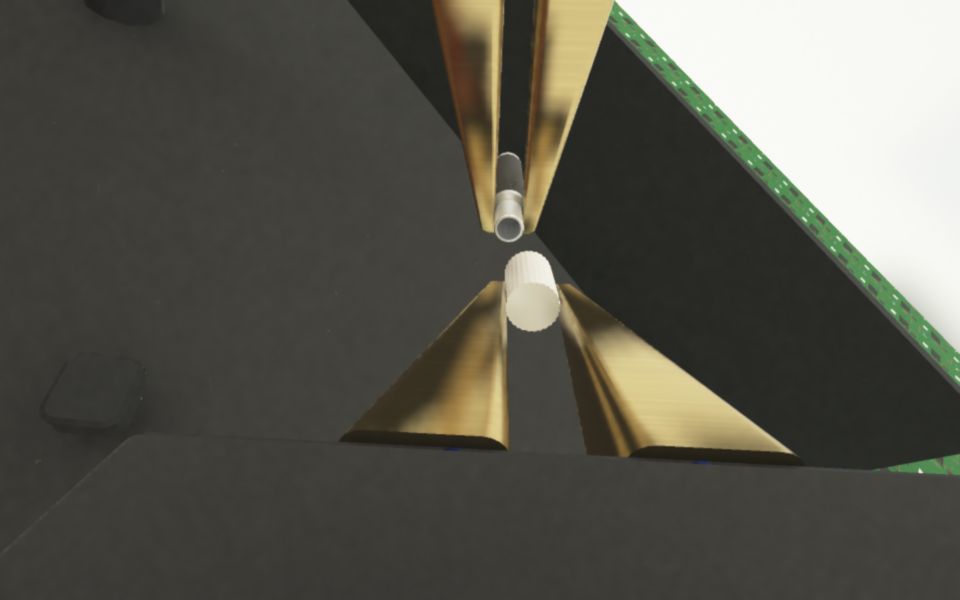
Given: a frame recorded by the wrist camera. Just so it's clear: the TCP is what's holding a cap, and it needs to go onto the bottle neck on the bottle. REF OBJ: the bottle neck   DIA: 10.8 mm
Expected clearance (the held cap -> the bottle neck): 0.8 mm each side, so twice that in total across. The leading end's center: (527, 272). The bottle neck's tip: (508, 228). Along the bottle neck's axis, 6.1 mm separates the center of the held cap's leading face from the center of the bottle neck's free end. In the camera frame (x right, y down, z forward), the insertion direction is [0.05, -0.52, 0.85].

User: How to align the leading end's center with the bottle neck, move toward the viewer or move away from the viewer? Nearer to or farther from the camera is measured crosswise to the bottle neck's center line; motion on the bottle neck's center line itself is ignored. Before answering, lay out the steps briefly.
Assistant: Leading end at (527, 272), bottle neck at (508, 228)
Gap along the axis ≈ 6.1 mm
Pushed straight on, it lands at (527, 265)
Its miss has a component of 37.7 px away from the viewer
Scale that way ≈ 2.42 px/mm
Offset = 37.7 / 2.42 = 15.6 mm
Answer: Toward
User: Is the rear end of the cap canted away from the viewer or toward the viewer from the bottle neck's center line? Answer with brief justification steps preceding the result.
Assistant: If it were straight, the cap would be seen about 28° from end-on
It's seen about 22° from end-on
Its rear end leans 28 - 22 = 6° toward the viewer, so its leading end points away from the viewer
Answer: Toward
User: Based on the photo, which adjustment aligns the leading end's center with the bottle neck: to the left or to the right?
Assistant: Left
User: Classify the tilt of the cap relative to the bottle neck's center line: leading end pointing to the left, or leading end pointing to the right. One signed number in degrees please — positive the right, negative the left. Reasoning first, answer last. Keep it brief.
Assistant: Leading end at (527, 272)
20 mm back along its center line: (531, 294)
If it were straight, that would be at (530, 300)
The difference has a component of 0.7 px to the right
At about 3.02 px/mm, that's 0.7 / 3.02 = 0.2 mm
Its rear end leans asin(0.2 / 20) = 1° that way, so its leading end points to the left
Answer: -1
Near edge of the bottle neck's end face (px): (507, 215)
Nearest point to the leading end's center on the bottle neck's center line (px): (509, 235)
